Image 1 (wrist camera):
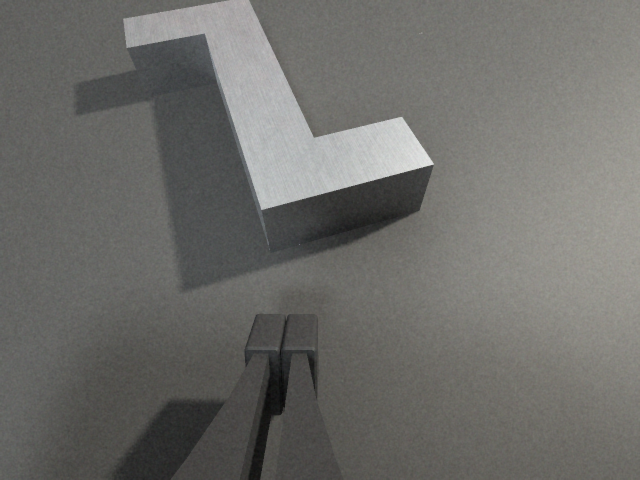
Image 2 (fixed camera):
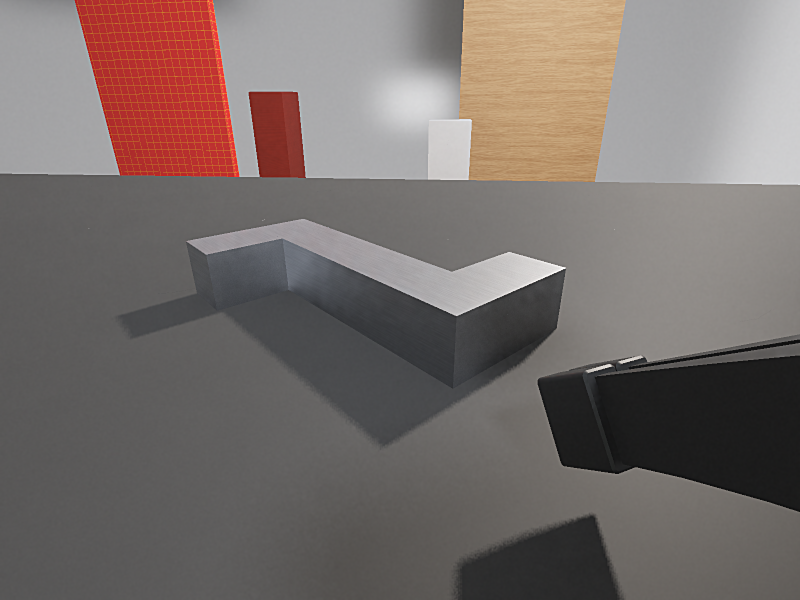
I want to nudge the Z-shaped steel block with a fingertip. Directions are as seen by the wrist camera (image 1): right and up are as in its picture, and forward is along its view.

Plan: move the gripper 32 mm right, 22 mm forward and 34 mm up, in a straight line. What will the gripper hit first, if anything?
Nothing
